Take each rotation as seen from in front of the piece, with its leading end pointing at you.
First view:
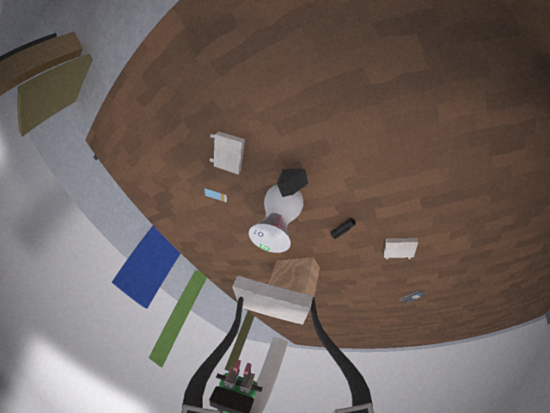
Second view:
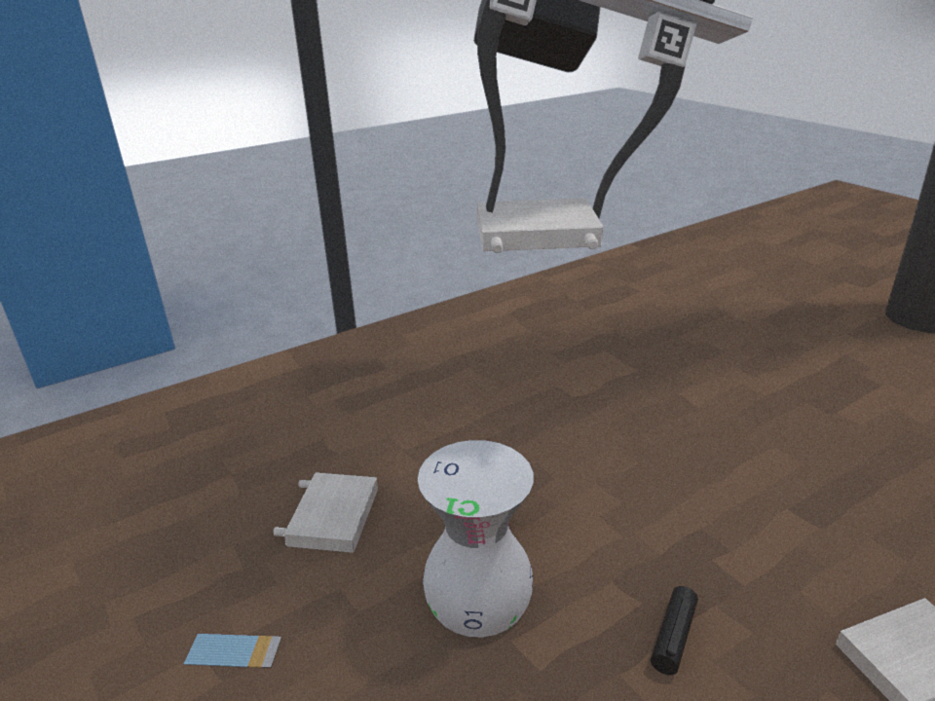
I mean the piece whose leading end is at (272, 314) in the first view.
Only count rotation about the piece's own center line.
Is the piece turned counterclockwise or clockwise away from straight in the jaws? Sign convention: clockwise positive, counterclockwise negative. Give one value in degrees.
-17
